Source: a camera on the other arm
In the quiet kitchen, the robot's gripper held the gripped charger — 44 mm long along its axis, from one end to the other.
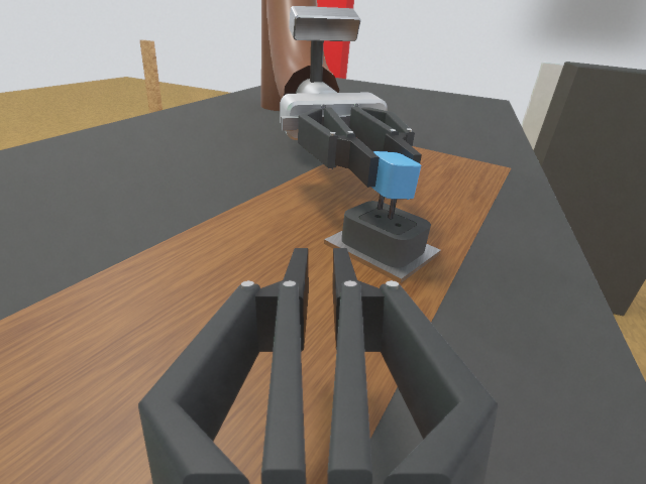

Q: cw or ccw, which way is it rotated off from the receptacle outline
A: cw
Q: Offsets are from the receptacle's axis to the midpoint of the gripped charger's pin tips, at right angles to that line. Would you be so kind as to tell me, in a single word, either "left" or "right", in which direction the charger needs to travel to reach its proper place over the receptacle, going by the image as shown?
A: right
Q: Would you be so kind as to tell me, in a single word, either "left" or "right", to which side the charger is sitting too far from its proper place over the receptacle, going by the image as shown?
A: left
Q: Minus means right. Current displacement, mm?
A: 3 mm
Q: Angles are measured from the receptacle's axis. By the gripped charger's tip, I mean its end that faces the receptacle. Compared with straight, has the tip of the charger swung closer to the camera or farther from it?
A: closer
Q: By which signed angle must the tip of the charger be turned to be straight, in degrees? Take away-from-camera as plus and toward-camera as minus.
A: +5°
